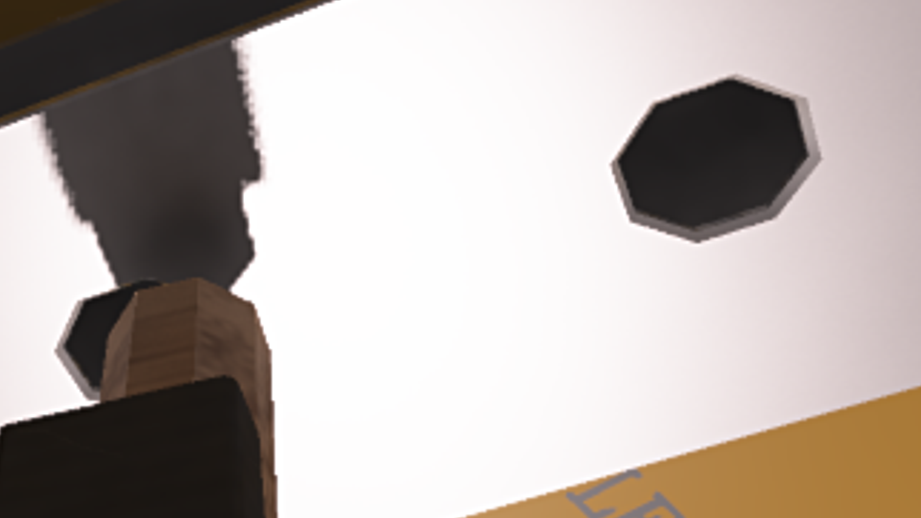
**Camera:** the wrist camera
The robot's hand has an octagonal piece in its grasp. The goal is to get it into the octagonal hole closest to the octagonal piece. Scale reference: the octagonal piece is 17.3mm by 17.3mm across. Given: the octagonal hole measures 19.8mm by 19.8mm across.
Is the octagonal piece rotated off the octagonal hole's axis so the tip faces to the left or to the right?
Right

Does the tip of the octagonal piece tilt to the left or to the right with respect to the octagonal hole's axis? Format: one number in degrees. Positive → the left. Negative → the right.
-3

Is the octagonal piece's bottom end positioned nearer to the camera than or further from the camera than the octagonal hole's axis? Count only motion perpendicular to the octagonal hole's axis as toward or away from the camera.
Nearer

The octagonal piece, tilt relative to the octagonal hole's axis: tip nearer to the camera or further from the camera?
Further

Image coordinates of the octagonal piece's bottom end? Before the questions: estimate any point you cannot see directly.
[190, 340]

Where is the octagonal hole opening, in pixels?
[149, 349]

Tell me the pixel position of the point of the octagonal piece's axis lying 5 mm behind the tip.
[188, 369]

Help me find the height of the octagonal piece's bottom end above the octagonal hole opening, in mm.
7.4 mm

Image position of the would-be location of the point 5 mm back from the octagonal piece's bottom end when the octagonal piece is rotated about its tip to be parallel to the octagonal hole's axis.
[190, 372]

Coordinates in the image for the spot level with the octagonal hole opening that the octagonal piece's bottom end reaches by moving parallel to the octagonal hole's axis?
[189, 294]
